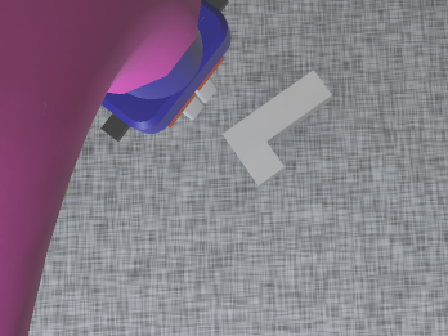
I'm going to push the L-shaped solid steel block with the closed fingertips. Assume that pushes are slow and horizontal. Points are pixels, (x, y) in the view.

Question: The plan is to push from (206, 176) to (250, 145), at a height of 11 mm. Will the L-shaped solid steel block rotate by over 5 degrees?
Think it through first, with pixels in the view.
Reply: In the view, it goes mostly right.
The center of mass is at (274, 127).
The push's line passes through the center of mass.
Pushing right, through the center of mass, slides it with almost no turn.
Answer: No.
